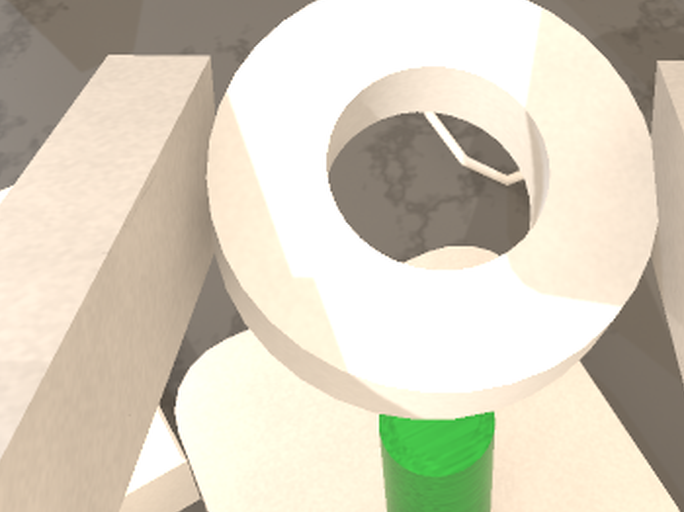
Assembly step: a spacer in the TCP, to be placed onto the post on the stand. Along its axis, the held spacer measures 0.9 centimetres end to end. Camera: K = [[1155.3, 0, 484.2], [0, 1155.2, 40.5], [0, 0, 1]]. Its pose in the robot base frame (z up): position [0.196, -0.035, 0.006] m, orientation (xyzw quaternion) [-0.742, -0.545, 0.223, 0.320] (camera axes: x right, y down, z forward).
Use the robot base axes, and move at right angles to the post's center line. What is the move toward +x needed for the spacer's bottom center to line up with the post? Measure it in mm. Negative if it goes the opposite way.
-1.6
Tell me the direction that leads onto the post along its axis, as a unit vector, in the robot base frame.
[0.00, 0.00, -1.00]
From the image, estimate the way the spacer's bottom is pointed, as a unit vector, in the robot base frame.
[-0.27, -0.06, -0.96]
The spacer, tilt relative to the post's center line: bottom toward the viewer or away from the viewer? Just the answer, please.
away
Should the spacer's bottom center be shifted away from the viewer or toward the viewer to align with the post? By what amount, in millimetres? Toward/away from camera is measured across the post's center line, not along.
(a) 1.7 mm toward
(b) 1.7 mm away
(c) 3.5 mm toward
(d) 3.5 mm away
b
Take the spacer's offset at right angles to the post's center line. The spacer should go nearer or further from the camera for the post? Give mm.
Further, 1.7 mm.
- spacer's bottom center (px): (427, 204)
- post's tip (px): (436, 412)
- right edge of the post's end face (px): (479, 411)
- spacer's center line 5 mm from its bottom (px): (433, 183)
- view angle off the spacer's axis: 24.5°
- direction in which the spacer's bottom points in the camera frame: [-0.16, 0.52, 0.84]
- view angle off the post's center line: 28.1°
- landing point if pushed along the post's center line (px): (433, 425)
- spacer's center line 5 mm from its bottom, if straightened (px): (427, 172)
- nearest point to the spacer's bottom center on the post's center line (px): (431, 190)
